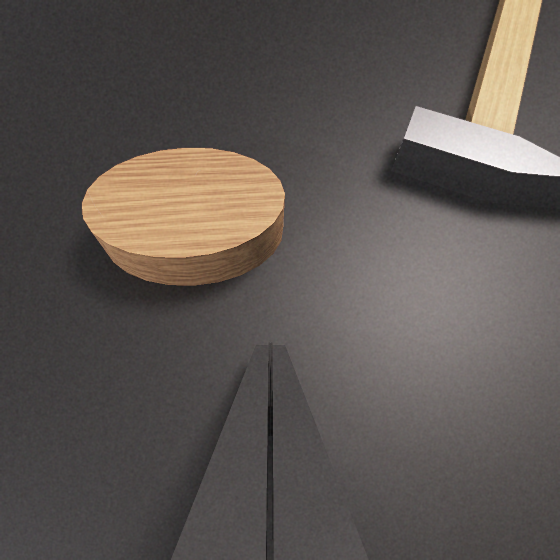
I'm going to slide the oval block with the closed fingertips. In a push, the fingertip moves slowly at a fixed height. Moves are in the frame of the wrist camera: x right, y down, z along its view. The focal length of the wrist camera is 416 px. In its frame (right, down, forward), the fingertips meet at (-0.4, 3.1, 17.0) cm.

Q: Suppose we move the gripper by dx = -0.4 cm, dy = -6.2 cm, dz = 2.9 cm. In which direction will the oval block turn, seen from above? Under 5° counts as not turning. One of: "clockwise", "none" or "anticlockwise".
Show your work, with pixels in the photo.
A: The push goes from (270, 356) to (263, 216).
In the photo, it goes mostly up.
The center of mass is at (190, 216). Projected to the push's height, it's at (192, 225).
The push's line passes right of the center of mass.
Pushing up, right of the center of mass, turns it counterclockwise.
Answer: anticlockwise
